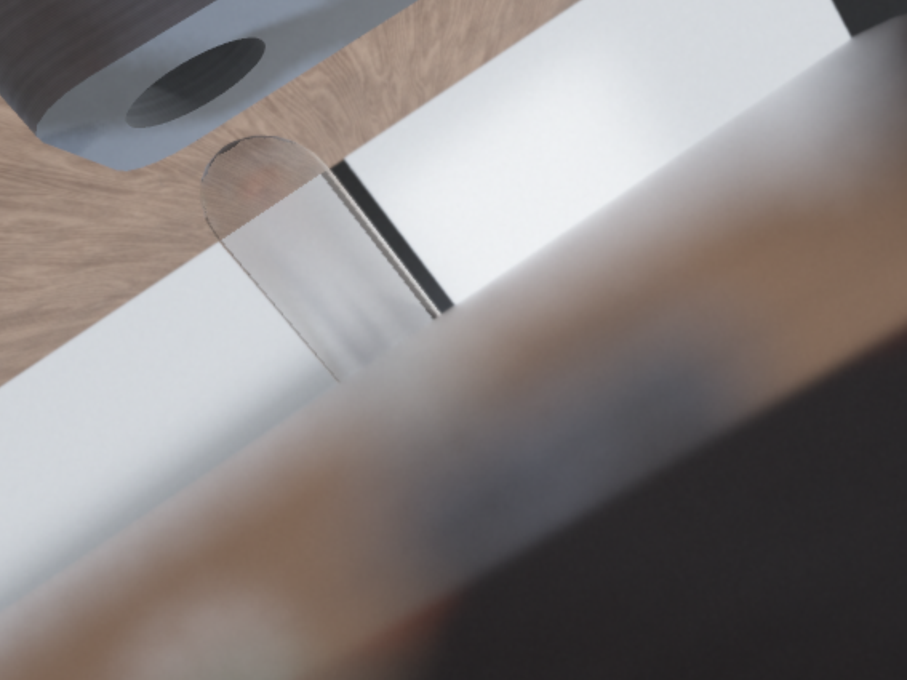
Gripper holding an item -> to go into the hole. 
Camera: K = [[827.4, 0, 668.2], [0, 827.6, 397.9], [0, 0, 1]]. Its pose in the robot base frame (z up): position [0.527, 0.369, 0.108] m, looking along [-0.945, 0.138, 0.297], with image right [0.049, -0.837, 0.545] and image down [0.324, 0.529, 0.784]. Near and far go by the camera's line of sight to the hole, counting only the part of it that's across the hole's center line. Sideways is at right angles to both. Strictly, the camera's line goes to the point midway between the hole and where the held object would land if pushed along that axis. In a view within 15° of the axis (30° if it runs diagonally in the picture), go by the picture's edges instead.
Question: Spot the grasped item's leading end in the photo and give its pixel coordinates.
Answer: (228, 147)

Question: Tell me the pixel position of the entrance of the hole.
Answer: (198, 83)

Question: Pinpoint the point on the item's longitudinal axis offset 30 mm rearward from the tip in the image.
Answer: (353, 302)

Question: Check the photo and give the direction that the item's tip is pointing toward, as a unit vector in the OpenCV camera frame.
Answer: [-0.54, -0.78, -0.30]

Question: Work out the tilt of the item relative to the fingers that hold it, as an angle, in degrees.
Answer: 90°

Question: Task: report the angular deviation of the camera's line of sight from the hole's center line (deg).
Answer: 75°

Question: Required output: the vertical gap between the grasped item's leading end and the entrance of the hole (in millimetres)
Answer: 11 mm

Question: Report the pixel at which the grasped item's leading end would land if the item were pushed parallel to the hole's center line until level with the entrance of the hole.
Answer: (178, 84)

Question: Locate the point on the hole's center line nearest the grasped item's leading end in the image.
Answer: (246, 143)

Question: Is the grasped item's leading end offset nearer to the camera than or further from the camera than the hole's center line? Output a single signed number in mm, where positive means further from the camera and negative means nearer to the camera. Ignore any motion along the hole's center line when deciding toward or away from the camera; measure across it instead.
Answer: -5

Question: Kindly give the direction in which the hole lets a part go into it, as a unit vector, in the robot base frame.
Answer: [0.00, 0.00, -1.00]

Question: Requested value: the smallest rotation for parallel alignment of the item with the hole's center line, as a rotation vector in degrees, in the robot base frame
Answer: [0, 0, 0]

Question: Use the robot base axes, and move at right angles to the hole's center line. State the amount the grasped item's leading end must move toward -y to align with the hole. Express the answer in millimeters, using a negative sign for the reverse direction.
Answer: +1
